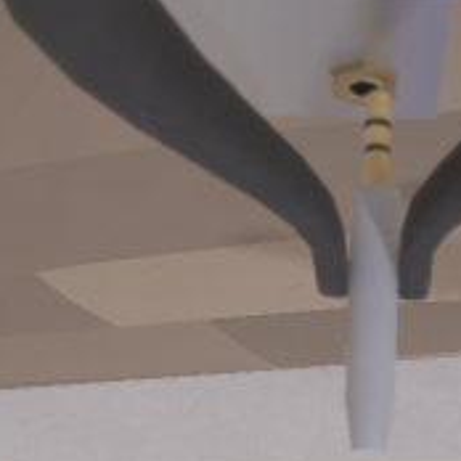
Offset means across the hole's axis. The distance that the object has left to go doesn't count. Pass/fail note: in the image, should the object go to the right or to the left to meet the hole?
To the left
